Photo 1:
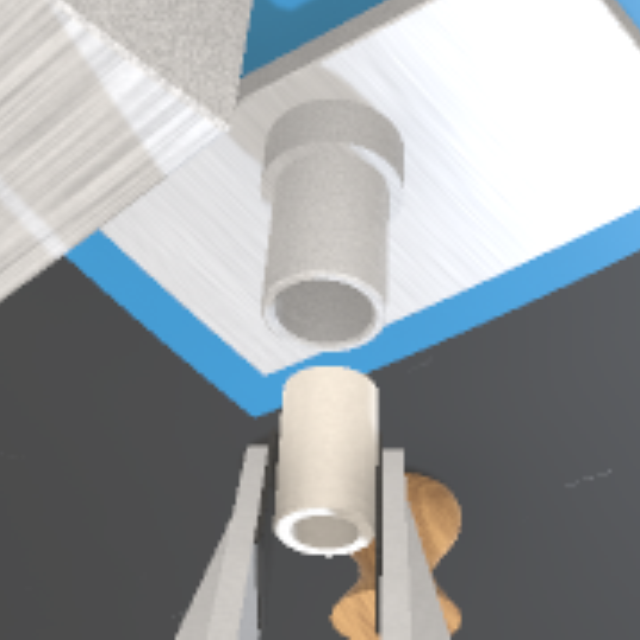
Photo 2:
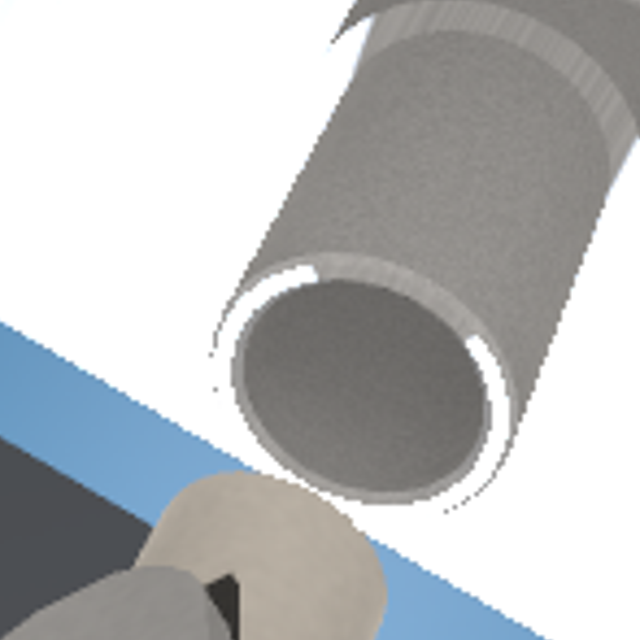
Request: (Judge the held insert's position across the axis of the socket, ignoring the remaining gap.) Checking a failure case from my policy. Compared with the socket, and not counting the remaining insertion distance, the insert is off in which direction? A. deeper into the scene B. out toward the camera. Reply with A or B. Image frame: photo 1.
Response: A
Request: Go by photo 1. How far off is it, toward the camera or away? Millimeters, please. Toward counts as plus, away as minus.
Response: -1.9 mm
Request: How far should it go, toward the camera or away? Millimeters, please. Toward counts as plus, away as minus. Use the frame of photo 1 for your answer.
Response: +1.9 mm
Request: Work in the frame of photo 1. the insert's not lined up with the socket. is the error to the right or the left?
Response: to the right
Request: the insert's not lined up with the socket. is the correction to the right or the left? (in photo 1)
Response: to the left
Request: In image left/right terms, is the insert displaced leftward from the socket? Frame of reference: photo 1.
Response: No
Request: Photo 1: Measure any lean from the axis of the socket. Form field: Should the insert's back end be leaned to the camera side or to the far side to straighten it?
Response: The back end should be leaned 2° to the camera side.
